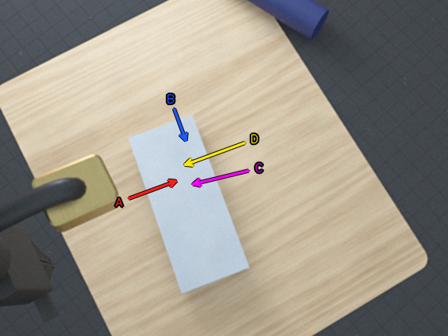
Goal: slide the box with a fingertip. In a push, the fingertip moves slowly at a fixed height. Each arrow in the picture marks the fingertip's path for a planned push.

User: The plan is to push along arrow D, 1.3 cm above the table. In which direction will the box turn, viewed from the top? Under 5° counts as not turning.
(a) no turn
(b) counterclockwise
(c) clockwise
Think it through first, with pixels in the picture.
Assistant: The push goes from [244, 143] to [185, 164].
In the picture, it goes mostly left.
The center of mass is at [188, 202].
The push's line passes above the center of mass.
Pushing left, above the center of mass, turns it counterclockwise.
Answer: b
